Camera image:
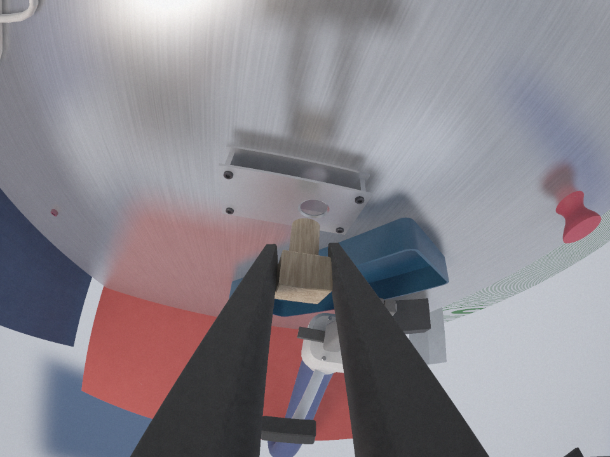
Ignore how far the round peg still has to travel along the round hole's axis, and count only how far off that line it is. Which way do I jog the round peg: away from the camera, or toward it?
away

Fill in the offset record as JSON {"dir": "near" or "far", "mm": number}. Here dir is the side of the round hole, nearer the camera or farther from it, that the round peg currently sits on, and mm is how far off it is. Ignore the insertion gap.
{"dir": "near", "mm": 3.5}

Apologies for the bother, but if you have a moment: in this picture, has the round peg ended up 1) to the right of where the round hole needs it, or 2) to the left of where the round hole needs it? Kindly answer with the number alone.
2

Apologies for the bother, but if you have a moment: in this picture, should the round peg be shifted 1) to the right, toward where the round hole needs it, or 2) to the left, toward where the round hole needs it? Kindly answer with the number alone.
1
